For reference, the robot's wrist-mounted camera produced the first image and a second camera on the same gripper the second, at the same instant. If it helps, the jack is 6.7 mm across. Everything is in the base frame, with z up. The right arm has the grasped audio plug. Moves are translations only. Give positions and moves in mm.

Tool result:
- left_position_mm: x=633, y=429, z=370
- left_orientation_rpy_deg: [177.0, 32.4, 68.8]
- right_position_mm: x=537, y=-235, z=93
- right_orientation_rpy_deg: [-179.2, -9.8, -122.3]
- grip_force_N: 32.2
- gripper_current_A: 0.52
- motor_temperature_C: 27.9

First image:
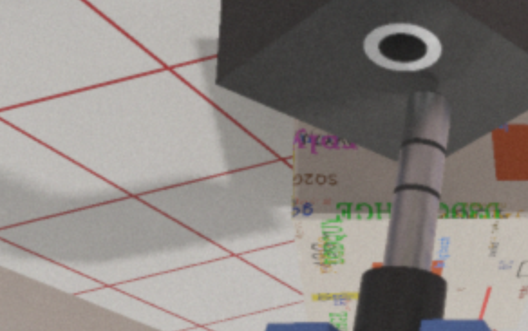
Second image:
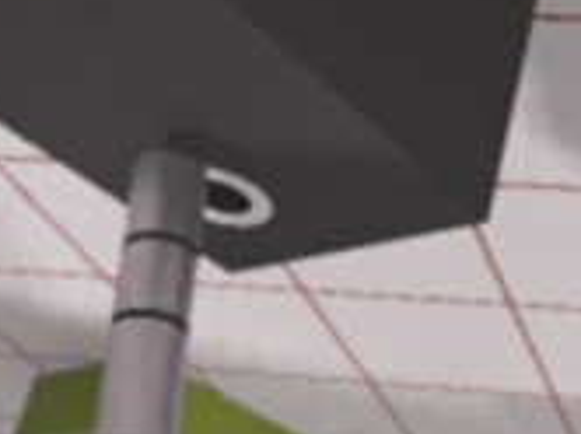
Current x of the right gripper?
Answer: 537

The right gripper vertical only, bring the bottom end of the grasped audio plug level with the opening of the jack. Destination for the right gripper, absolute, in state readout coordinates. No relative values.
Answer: x=537, y=-235, z=91
